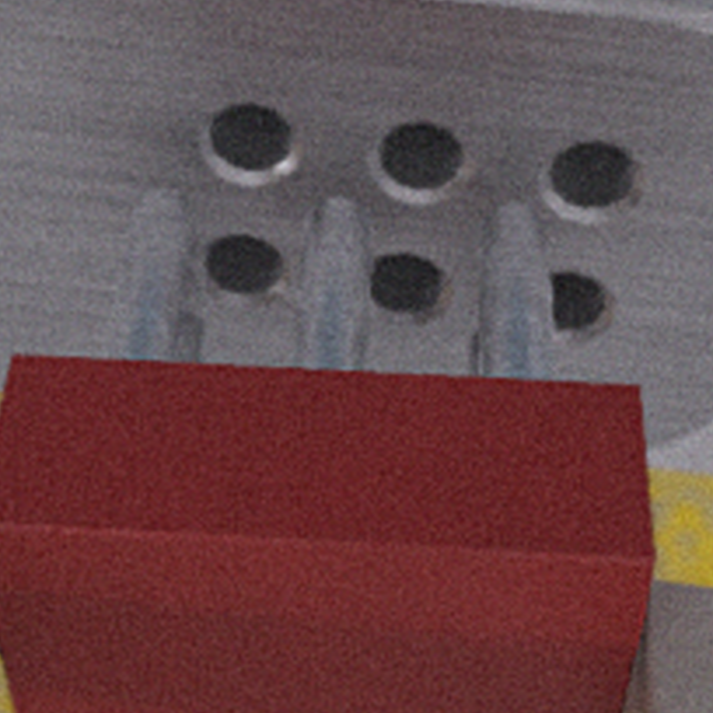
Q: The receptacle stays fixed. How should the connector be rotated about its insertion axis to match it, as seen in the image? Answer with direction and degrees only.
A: clockwise 4 degrees

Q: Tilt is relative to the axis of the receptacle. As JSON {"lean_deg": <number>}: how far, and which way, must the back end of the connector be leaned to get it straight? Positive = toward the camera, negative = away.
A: {"lean_deg": 5}

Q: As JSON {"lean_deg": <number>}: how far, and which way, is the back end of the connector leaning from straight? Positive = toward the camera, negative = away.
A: {"lean_deg": -5}

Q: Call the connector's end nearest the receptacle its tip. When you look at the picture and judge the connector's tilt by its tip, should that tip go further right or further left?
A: The tip should go further right.

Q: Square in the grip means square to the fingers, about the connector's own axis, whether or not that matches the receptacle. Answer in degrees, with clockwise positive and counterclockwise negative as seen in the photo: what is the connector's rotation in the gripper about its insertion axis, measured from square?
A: -3°

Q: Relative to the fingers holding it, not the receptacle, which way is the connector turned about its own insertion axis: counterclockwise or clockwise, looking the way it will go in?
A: Counterclockwise

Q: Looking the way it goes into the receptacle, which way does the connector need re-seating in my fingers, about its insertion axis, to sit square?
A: Clockwise

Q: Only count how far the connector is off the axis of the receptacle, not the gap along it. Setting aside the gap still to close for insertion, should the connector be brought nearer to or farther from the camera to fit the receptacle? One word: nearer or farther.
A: nearer

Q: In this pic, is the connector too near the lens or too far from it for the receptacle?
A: Too far

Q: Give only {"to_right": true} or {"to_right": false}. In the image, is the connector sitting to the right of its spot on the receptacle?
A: {"to_right": false}
